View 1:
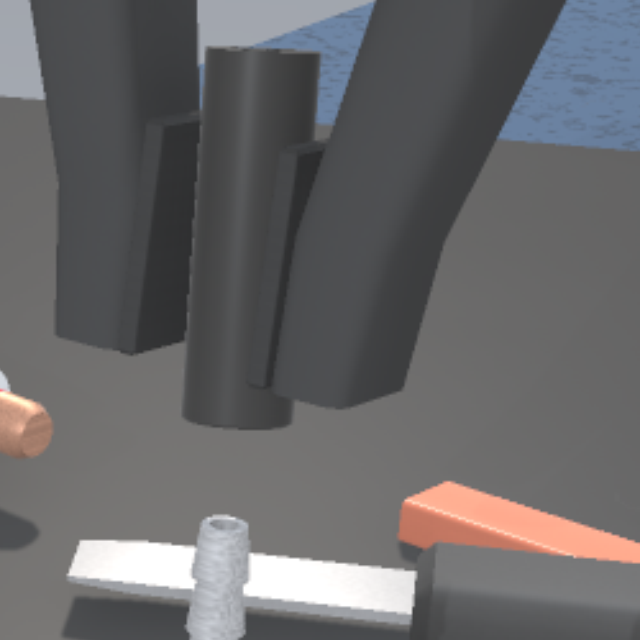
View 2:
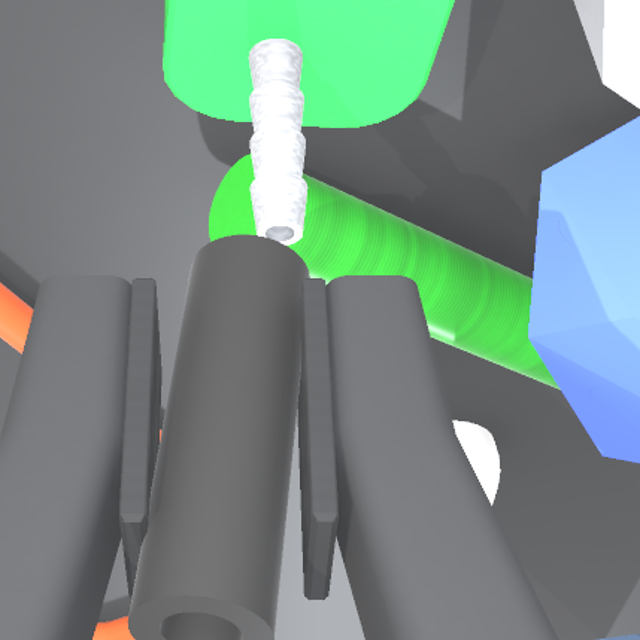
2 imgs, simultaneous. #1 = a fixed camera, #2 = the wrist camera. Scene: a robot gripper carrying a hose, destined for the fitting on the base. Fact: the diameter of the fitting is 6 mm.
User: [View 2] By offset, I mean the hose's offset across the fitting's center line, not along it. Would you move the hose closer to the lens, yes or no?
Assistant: No

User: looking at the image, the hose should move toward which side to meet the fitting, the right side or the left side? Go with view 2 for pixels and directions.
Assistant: the right side

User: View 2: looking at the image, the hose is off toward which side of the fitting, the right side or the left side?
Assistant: the left side

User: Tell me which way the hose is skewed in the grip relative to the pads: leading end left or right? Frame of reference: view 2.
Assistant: Right

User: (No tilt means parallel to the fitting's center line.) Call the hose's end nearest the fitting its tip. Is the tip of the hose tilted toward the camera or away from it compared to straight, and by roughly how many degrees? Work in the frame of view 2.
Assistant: Away from the camera, 10°

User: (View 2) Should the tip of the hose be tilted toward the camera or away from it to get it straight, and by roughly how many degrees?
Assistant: Toward the camera, 10°

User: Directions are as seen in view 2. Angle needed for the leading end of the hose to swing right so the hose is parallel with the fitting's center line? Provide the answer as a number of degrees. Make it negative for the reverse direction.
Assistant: -6

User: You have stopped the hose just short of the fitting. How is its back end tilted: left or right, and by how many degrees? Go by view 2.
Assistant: Left, 6°
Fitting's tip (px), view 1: [224, 524]
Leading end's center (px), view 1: [236, 421]
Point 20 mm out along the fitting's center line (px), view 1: [242, 335]
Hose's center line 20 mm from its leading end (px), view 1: [250, 223]
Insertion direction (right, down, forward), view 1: [-0.02, 0.92, 0.39]
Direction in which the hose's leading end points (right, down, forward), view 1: [-0.04, 0.98, 0.20]
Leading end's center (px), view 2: [250, 273]
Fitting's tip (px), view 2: [279, 233]
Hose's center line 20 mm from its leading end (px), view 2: [226, 448]
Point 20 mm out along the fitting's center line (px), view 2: [284, 411]
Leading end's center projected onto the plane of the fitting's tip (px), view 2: [250, 199]
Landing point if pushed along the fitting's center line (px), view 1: [229, 500]
